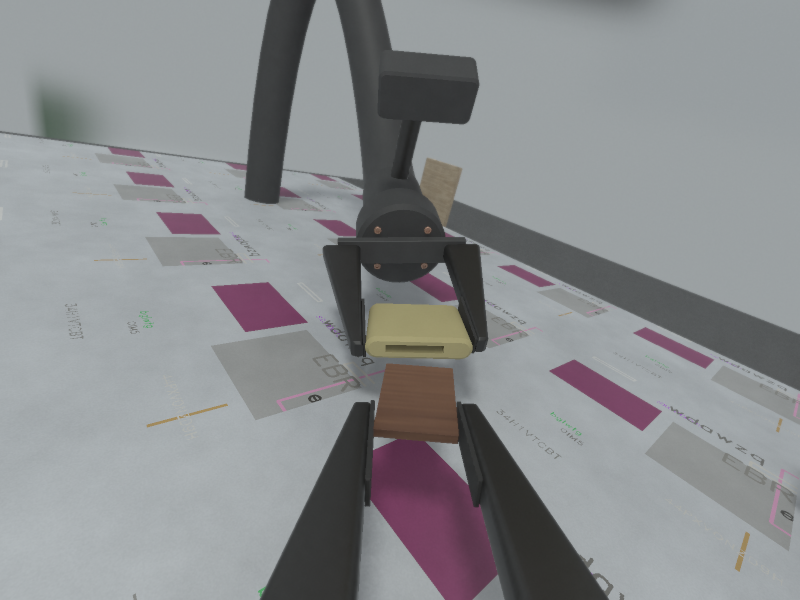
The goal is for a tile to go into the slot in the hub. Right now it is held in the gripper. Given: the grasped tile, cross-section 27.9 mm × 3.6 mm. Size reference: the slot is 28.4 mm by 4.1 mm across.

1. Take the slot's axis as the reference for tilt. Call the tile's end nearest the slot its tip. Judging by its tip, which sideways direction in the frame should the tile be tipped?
Left

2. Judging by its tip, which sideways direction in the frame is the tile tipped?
Right

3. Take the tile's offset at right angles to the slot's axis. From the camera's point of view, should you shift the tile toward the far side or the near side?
The far side

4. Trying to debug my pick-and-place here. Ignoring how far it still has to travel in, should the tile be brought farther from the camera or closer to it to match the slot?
Farther

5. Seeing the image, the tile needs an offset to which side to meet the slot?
The left
